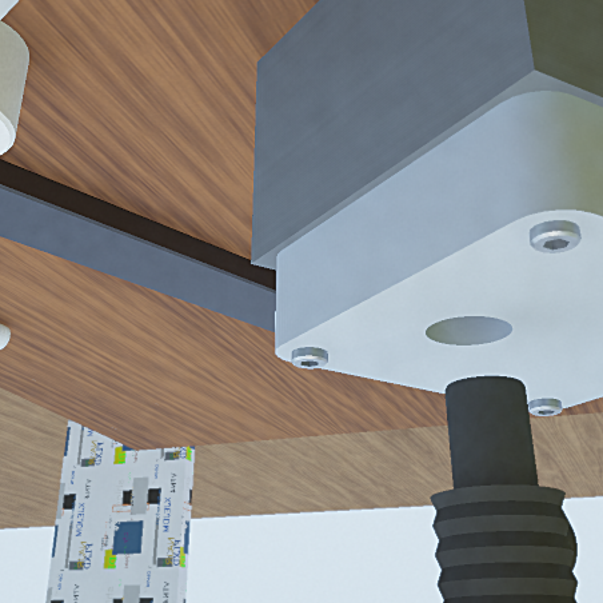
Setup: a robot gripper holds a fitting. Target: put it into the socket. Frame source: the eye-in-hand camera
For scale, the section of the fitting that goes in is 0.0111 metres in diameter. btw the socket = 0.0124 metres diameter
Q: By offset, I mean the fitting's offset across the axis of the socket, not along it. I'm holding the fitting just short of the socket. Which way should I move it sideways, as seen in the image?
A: Left.
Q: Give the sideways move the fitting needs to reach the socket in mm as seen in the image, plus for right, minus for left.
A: -1.4 mm
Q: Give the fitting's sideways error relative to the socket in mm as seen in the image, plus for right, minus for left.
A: +1.4 mm
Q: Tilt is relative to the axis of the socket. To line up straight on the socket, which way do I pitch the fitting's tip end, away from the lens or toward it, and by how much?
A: Away from the lens, 2°
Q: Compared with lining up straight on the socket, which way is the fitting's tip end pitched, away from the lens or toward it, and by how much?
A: Toward the lens, 2°
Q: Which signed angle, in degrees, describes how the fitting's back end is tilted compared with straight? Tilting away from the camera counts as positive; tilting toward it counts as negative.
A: +2°
